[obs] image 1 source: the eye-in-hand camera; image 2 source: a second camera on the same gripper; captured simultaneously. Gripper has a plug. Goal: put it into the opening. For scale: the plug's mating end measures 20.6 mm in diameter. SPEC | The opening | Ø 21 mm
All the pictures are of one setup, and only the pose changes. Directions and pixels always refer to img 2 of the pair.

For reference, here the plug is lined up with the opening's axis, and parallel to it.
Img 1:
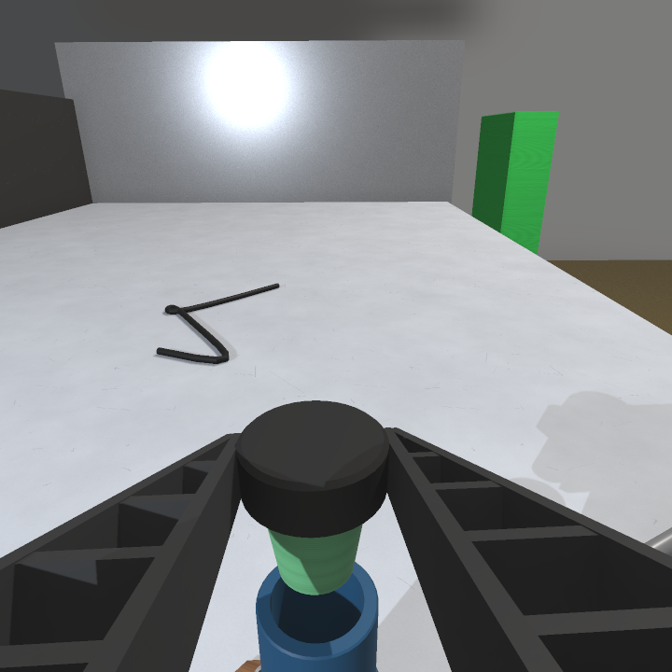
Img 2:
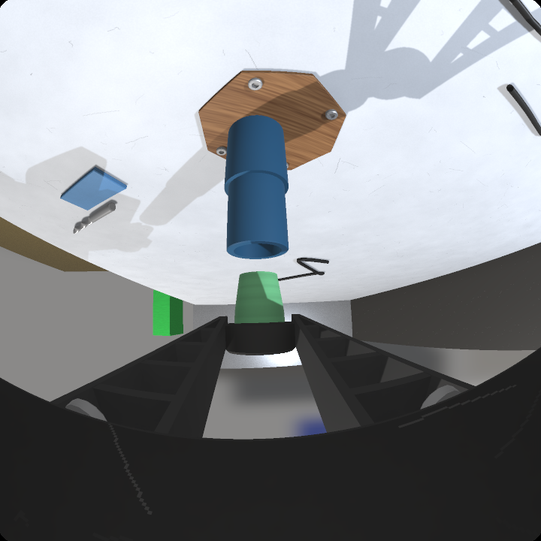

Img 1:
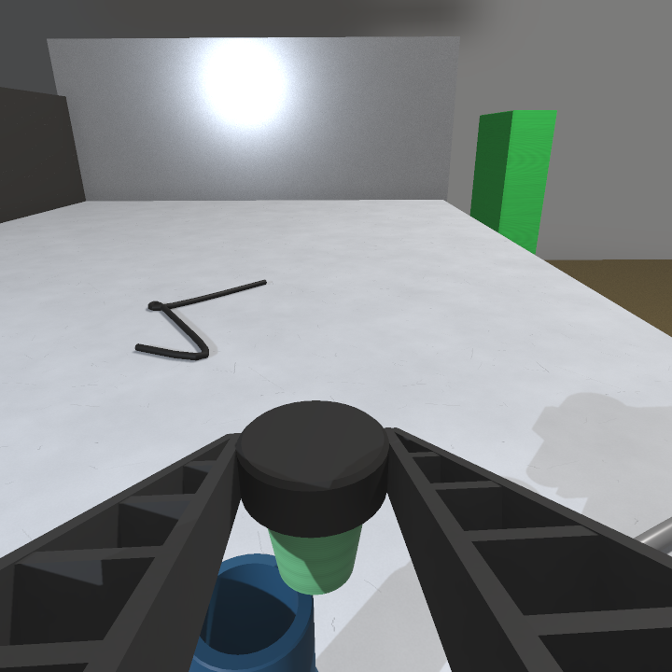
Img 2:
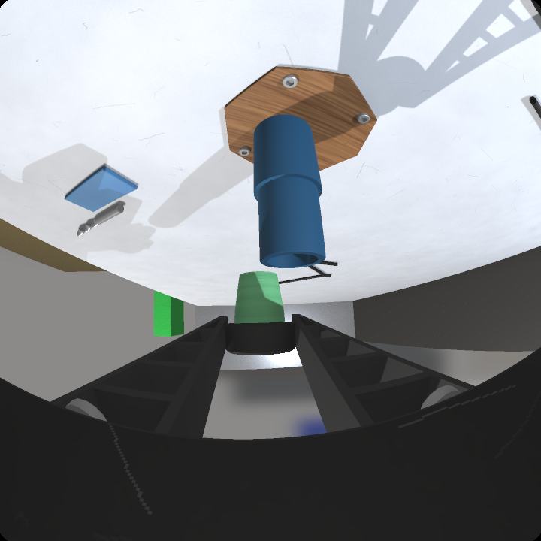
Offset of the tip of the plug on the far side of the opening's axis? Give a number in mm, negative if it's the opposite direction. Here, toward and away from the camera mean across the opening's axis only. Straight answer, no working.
5
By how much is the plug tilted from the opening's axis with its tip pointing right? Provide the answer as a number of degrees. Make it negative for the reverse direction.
0
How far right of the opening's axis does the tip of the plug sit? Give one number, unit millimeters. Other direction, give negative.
-15
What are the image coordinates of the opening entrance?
(292, 261)
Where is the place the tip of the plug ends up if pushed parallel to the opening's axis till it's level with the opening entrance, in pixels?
(257, 265)
